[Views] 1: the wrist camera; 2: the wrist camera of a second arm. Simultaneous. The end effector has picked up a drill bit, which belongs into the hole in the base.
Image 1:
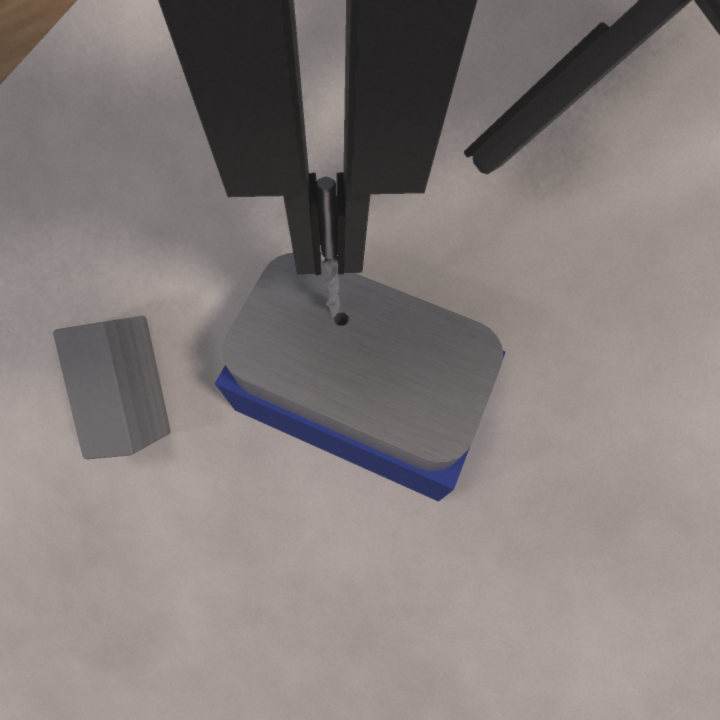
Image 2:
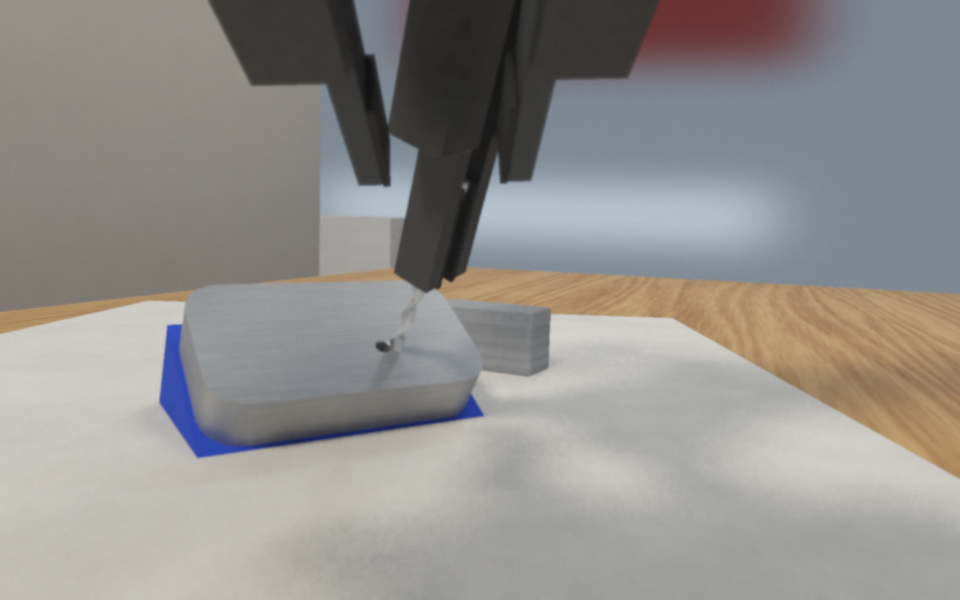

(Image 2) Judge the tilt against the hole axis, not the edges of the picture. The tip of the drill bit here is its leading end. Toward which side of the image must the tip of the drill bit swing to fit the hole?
Right
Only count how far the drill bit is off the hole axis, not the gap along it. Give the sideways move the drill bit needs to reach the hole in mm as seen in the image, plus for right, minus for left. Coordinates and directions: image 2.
-3.6 mm
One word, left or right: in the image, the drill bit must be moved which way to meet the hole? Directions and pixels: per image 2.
left
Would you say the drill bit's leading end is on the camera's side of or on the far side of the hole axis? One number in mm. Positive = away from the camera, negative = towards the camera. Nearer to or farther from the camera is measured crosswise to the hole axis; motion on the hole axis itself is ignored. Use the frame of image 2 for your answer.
1.0
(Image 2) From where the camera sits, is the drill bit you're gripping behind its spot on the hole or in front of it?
Behind
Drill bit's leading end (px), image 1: (333, 311)
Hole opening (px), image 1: (341, 318)
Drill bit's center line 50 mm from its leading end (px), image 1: (327, 219)
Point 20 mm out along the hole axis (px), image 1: (339, 290)
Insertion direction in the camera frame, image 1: [-0.01, 0.35, 0.94]
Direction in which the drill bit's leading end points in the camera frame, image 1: [-0.02, 0.39, 0.92]
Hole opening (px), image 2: (383, 346)
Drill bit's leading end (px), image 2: (395, 347)
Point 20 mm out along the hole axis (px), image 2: (399, 297)
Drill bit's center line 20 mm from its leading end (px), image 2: (413, 300)
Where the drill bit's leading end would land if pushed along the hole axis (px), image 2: (395, 348)
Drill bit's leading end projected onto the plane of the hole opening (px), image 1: (333, 311)
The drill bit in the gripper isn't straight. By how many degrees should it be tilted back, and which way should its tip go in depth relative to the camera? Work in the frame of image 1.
2°, tip away from the camera
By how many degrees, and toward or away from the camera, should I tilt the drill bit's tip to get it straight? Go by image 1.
2 degrees, away from the camera.
